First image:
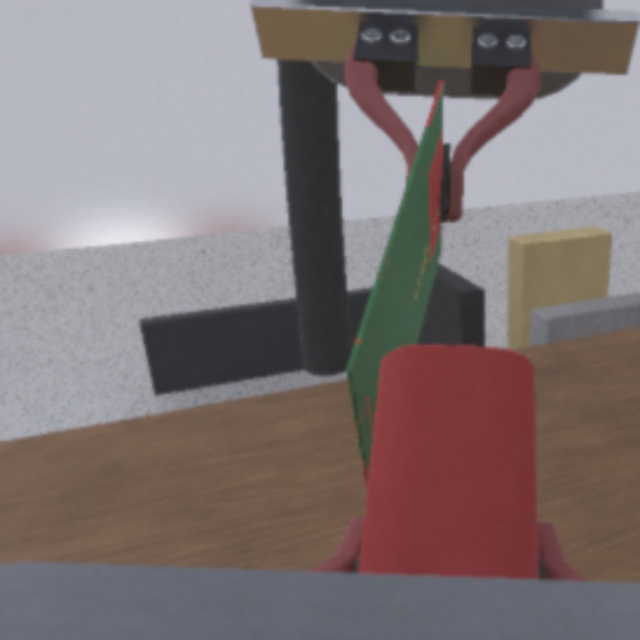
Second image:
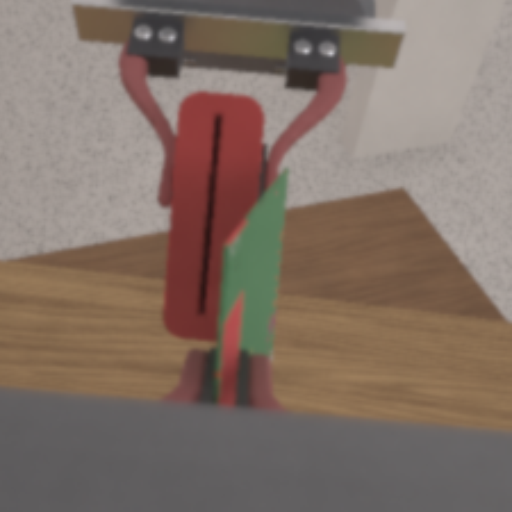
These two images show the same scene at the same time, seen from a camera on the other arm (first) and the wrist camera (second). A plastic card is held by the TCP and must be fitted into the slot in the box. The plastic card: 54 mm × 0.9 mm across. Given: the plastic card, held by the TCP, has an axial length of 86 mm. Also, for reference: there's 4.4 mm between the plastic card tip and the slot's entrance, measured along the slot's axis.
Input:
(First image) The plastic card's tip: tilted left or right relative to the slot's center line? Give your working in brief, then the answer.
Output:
Tip at (361, 451)
50 mm back along its center line: (413, 272)
If it were straight, that would be at (383, 260)
The difference has a component of 30.3 px right
At about 4.28 px/mm, that's 30.3 / 4.28 = 7.1 mm
Its rear end leans asin(7.1 / 50) = 8° that way, so its tip points left
Final answer: left
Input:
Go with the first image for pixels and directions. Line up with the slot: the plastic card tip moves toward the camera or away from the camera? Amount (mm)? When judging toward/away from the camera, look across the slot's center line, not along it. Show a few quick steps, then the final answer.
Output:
Tip at (361, 451), slot at (460, 449)
Gap along the axis ≈ 4.4 mm
Pushed straight in, it lands at (359, 472)
Its miss has a component of 29.6 px away from the camera
Scale that way ≈ 2.32 px/mm
Offset = 29.6 / 2.32 = 12.8 mm
Final answer: toward, 12.8 mm
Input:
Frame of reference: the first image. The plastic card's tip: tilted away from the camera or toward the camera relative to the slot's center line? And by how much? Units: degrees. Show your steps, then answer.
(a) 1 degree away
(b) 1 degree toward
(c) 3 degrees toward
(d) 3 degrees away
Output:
Tip at (361, 451)
50 mm back along its center line: (413, 272)
If it were straight, that would be at (383, 260)
The difference has a component of 6.9 px away from the camera
At about 2.82 px/mm, that's 6.9 / 2.82 = 2.4 mm
Its rear end leans asin(2.4 / 50) = 3° that way, so its tip points toward the camera
Final answer: c
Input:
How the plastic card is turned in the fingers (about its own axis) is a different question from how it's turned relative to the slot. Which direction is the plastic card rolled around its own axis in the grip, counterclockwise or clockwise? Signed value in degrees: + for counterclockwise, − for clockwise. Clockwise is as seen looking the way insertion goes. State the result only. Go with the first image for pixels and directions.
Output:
0
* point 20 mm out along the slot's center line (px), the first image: (464, 359)
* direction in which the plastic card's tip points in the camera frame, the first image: [-0.17, 0.81, -0.56]
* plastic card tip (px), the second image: (278, 267)
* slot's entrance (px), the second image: (209, 217)
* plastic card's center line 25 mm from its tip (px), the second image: (266, 295)
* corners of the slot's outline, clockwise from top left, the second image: (214, 116), (221, 117), (205, 312), (198, 312)
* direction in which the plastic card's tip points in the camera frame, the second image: [0.17, -0.22, 0.96]
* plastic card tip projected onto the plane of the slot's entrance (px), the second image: (278, 263)
